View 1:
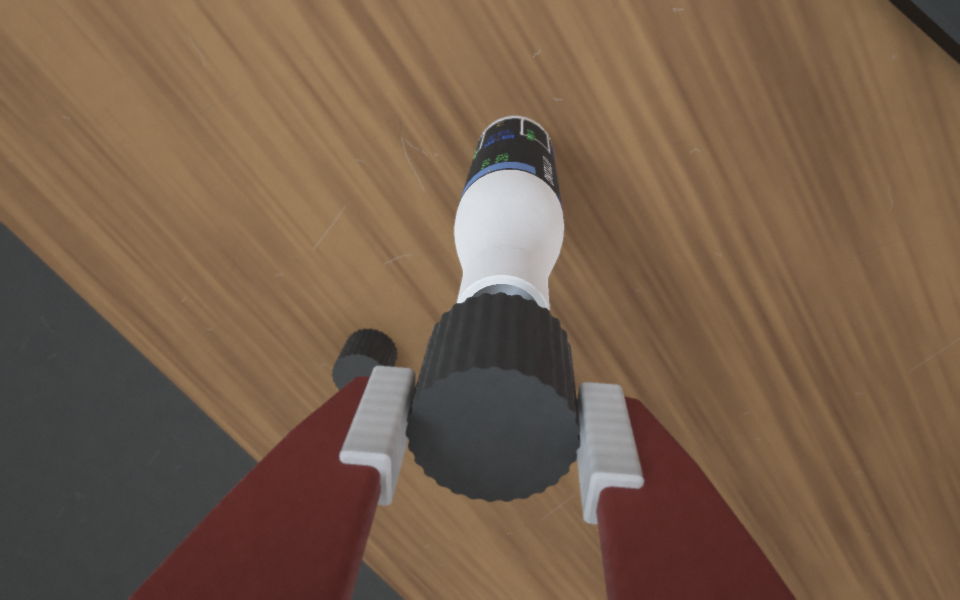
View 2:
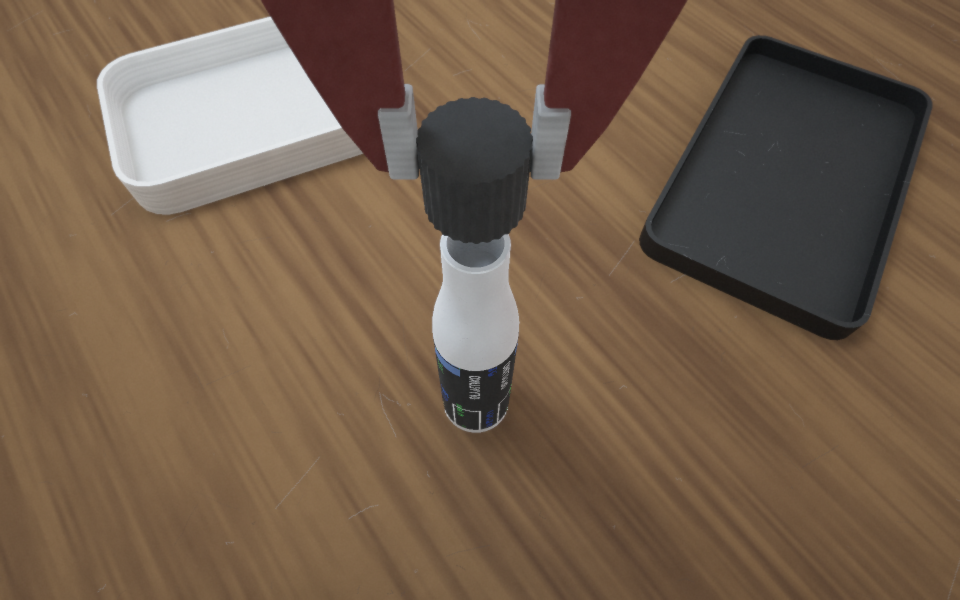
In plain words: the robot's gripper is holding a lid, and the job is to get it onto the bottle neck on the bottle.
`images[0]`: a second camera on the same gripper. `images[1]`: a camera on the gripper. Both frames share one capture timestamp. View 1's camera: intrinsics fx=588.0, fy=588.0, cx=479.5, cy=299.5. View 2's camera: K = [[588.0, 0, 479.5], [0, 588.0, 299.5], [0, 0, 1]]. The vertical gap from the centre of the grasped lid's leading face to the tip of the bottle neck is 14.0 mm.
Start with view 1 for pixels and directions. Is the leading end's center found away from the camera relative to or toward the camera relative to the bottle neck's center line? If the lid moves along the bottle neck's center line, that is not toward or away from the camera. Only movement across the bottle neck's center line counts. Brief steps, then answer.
View 1: leading end at [499, 355], bottle neck at [502, 318]
View 2: leading end at [475, 201], bottle neck at [475, 243]
Let g be the gap along the axis, d the offset away from view 1's camera, and s the offset to the right in view 1
s ≈ -0.1 mm
In view 1 it looks 5.8 mm out along the axis: 0.5 g + 0.86 d = 5.8
In view 2 it looks 9.1 mm out along the axis: 0.57 g - 0.82 d = 9.1
Solving: g = 14.0 mm, d = -1.4 mm
Final answer: toward
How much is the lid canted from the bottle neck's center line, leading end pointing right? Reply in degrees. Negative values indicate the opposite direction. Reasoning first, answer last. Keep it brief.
Leading end at [499, 355]
10 mm back along its center line: [495, 394]
If it were straight, that would be at [496, 394]
The difference has a component of 0.2 px left
At about 7.06 px/mm, that's 0.2 / 7.06 = 0.0 mm
Its back end leans asin(0.0 / 10) = 0° that way
Final answer: 0
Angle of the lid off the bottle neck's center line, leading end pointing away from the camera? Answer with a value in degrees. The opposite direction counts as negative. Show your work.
If it were straight, the lid would be seen about 34° from end-on
It's seen about 34° from end-on
Its back end leans 34 - 34 = 0°
Final answer: 0
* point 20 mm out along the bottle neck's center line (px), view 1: [497, 386]
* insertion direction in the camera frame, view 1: [0.07, -0.47, 0.88]
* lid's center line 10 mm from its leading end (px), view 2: [474, 170]
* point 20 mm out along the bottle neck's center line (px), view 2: [475, 188]
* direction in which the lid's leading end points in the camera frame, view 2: [0.00, 0.48, 0.88]
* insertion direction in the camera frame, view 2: [0.00, 0.48, 0.88]
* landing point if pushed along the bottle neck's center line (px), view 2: [475, 238]
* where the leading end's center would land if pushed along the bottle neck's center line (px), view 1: [502, 311]
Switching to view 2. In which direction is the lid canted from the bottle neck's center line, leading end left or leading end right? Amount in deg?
0 degrees
